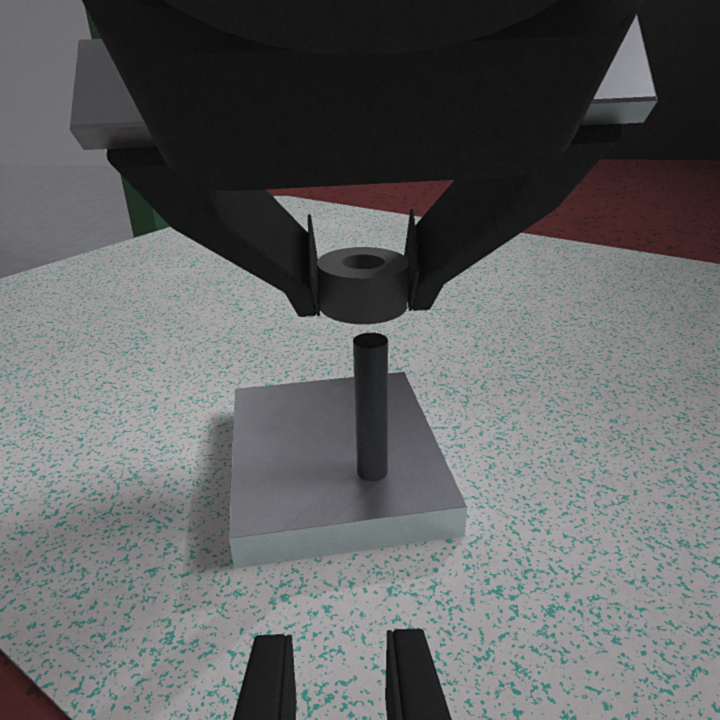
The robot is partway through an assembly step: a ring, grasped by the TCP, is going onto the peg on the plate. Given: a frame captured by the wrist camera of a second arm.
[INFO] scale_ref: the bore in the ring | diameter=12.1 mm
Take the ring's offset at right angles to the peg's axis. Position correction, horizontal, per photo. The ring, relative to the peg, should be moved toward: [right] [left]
Right
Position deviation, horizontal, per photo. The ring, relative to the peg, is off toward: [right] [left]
Left
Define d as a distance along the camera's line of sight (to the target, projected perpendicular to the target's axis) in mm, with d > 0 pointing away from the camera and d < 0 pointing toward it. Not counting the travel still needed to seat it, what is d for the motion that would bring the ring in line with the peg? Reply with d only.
-4.0
